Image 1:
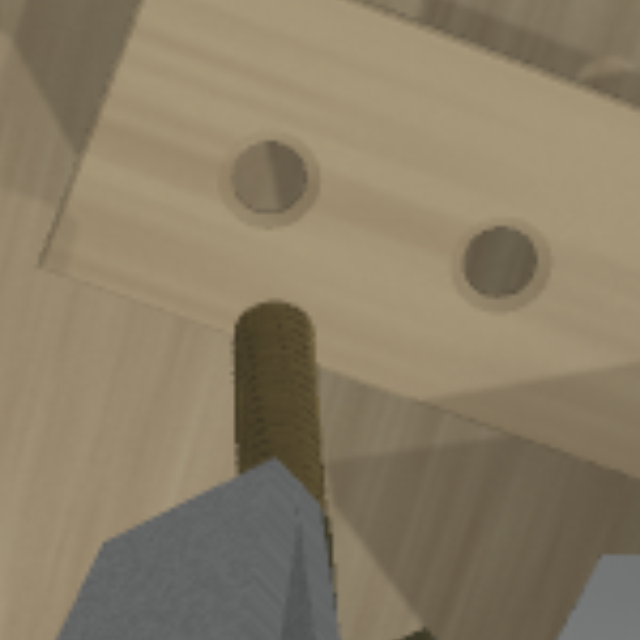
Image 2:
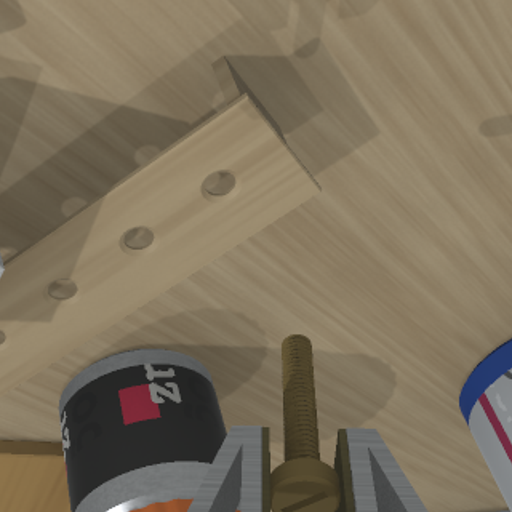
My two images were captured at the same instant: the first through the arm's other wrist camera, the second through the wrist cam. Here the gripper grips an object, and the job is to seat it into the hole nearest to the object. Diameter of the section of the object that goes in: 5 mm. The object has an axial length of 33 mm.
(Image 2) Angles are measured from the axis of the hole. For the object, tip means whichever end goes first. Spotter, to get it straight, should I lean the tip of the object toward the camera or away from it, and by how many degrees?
Toward the camera, 15.8°
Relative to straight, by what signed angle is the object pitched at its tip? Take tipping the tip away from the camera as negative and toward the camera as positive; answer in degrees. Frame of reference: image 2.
-15.8°
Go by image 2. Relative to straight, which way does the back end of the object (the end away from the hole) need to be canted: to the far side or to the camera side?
Far side
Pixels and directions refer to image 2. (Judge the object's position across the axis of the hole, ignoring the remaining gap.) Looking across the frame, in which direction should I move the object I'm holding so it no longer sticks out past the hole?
To the left.
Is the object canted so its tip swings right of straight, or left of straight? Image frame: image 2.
Right
